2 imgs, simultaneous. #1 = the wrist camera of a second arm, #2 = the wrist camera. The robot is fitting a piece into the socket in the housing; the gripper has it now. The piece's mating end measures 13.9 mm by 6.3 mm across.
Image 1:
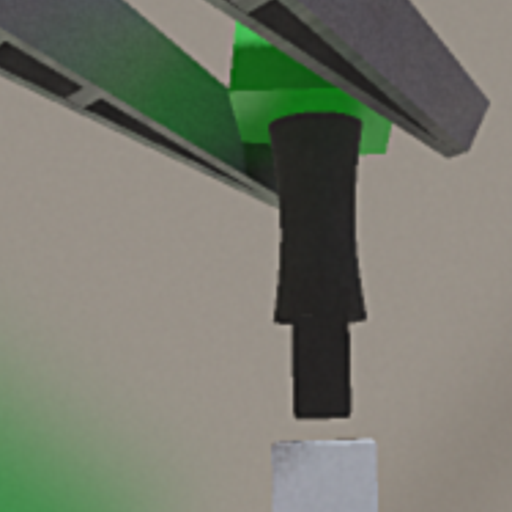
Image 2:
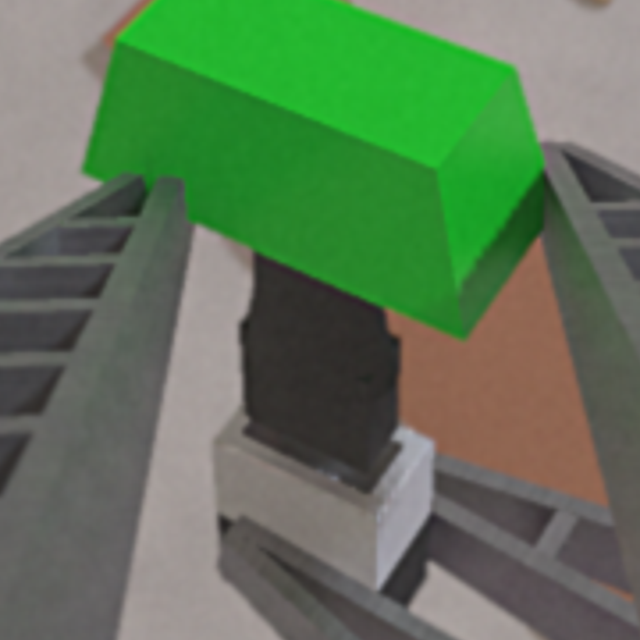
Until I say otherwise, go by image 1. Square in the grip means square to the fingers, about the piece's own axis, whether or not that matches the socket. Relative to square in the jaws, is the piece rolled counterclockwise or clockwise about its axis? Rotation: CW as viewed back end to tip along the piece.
clockwise
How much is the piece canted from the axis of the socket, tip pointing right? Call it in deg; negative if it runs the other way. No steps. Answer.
0
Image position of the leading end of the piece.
(322, 418)
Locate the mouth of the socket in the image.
(323, 440)
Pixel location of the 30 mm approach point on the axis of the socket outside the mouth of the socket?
(317, 169)
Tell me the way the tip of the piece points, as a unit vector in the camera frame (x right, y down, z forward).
[0.03, 1.00, 0.01]
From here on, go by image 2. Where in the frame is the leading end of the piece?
(321, 424)
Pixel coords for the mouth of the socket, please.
(322, 439)
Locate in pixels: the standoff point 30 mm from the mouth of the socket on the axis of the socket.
(318, 228)
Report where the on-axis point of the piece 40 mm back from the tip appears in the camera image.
(315, 126)
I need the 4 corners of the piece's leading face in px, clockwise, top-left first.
(279, 376), (396, 430), (365, 474), (247, 417)
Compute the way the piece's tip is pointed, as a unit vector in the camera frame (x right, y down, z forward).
[0.01, 0.74, 0.67]
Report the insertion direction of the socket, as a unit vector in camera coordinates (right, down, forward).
[0.01, 0.74, 0.67]
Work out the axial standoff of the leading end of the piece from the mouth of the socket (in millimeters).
2.4 mm
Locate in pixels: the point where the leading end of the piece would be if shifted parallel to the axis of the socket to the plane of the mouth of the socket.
(321, 439)
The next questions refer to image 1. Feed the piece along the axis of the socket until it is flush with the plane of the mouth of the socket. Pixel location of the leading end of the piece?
(323, 440)
